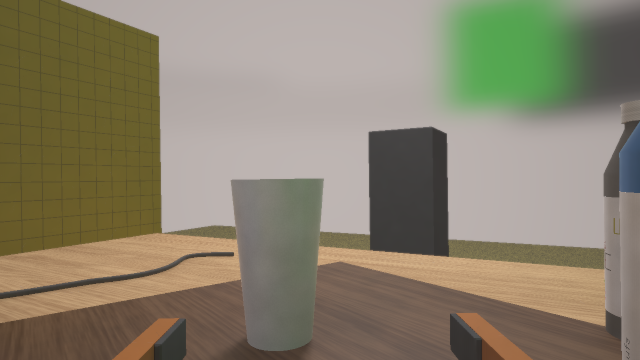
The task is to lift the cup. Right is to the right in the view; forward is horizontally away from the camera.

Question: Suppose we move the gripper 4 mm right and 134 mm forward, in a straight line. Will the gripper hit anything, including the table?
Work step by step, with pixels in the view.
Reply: Path of the gripper's tip: (318, 333) to (324, 258)
Height above the table: 54 mm to 54 mm
After 112 mm, a finger hits the cup at (249, 257).
Answer: Yes

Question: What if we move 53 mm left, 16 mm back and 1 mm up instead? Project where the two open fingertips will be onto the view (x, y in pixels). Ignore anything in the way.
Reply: (5, 356) and (302, 350)

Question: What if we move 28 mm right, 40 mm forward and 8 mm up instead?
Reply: (276, 283) and (481, 279)

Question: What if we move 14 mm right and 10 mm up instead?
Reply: (223, 308) and (486, 303)
